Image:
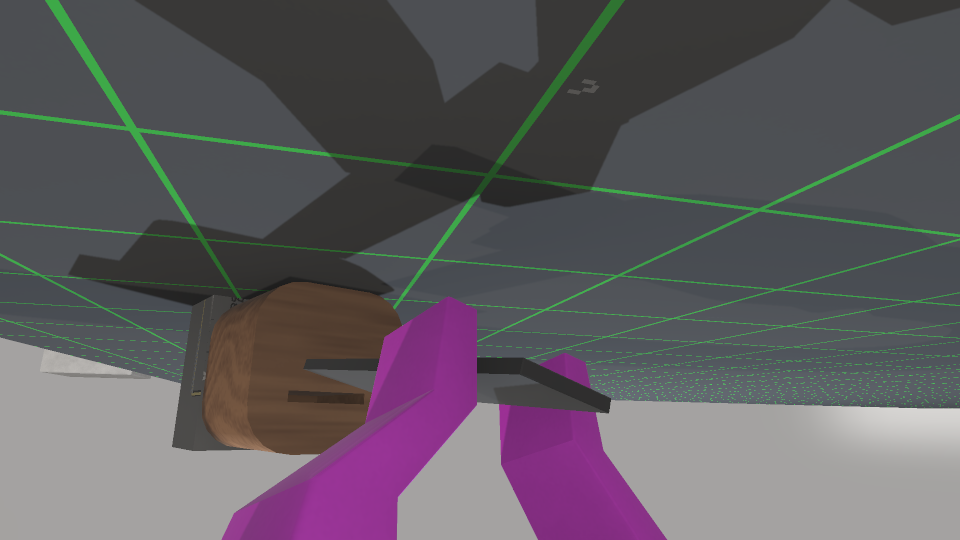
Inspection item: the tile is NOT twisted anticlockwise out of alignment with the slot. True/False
True

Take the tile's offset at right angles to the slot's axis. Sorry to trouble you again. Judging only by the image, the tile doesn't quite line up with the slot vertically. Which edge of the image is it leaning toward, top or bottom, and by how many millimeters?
Top, 5.0 mm

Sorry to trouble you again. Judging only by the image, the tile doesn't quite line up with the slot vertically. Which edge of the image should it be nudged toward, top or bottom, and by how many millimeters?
Bottom, 5.0 mm

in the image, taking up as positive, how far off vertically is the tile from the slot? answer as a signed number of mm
+5.0 mm

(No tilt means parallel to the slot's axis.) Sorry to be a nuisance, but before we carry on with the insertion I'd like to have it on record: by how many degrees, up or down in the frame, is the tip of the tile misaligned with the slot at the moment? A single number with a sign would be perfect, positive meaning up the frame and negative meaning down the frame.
+4°

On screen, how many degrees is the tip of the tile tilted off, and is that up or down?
4°, up

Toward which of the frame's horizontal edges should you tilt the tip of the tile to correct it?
Toward the bottom edge
